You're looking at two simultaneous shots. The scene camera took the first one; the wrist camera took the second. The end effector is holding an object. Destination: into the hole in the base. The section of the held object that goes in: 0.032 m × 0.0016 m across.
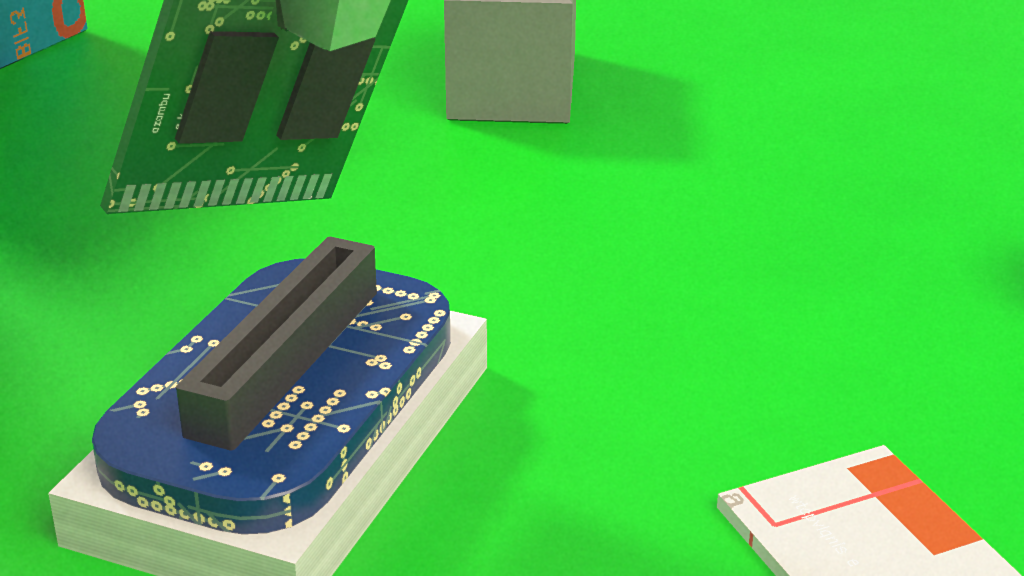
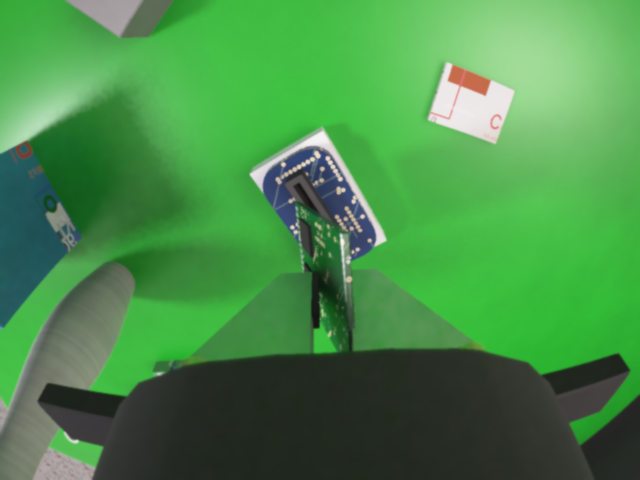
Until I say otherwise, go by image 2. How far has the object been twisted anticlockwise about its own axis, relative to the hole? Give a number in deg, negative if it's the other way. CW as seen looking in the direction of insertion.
-27
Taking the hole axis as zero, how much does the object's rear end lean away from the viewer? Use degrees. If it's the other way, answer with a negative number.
-18
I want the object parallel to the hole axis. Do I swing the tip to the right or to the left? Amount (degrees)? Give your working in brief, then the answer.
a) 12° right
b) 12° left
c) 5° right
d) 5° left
Tip at [302, 248]
50 mm back along its center line: [347, 308]
If it were straight, that would be at [296, 368]
The difference has a component of 50.0 px to the right
At about 4.73 px/mm, that's 50.0 / 4.73 = 10.6 mm
Its rear end leans asin(10.6 / 50) = 12° that way, so its tip points to the left
=> a
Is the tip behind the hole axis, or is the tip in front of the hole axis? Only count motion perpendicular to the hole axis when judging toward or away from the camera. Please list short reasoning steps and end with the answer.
Image 2: tip at [302, 248], hole at [320, 220]
Image 1: tip at [221, 203], hole at [282, 312]
Let g be the gap along the axis, d the offset away from image 2's camera, and s the offset to the right in image 2
s ≈ -6.1 mm
In image 2 it looks 9.2 mm out along the axis: 0.47 g + 0.88 d + 0.05 s = 9.2
In image 1 it looks 13.5 mm out along the axis: 0.85 g - 0.24 d - 0.47 s = 13.5
Solving: g = 13.5 mm, d = 3.6 mm
=> behind
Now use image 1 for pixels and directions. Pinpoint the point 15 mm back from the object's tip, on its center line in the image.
[259, 95]
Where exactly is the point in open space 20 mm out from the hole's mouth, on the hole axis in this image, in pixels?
[269, 165]
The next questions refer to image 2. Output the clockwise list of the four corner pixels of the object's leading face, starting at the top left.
[294, 201], [299, 201], [309, 292], [305, 293]
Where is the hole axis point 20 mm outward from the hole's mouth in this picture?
[321, 250]
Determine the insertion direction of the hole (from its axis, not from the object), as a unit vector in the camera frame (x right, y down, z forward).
[-0.01, -0.51, 0.86]
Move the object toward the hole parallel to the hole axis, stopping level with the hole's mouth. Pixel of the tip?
[303, 229]
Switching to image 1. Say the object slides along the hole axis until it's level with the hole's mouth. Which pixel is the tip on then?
[231, 299]
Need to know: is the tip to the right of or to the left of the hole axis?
left
